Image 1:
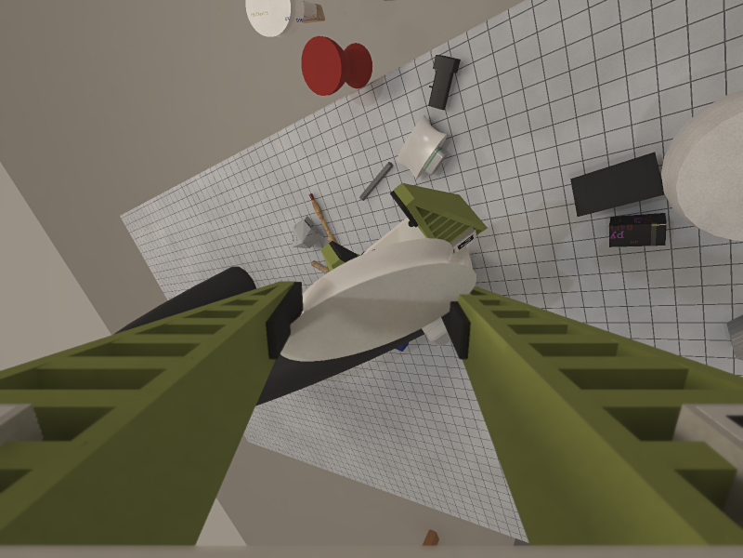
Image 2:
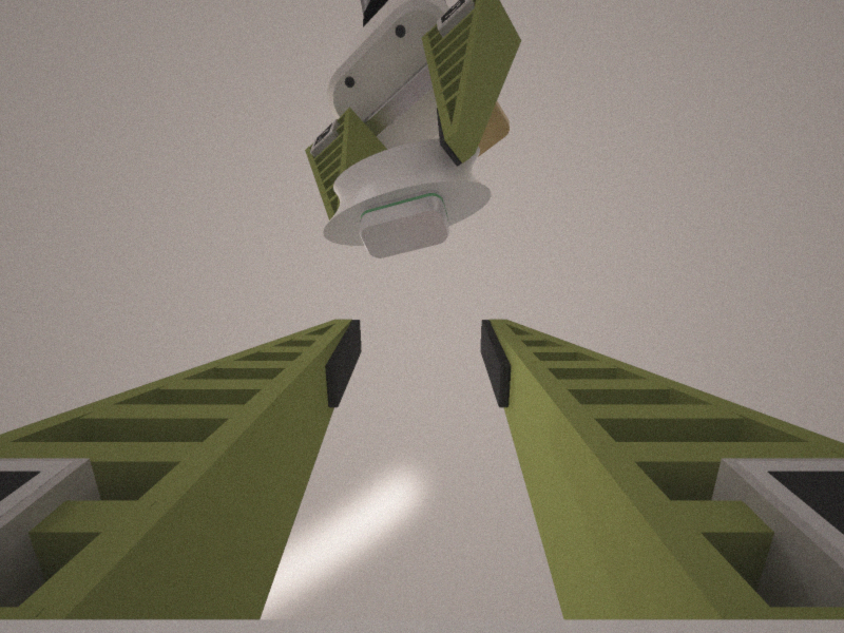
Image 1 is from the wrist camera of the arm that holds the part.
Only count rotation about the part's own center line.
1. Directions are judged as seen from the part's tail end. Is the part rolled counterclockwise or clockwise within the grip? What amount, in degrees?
counterclockwise, 23°
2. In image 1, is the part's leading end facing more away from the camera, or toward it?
away
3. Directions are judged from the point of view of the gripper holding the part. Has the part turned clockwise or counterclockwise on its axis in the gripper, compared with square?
counterclockwise
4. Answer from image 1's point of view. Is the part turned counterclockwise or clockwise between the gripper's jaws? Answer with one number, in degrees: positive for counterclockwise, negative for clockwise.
23
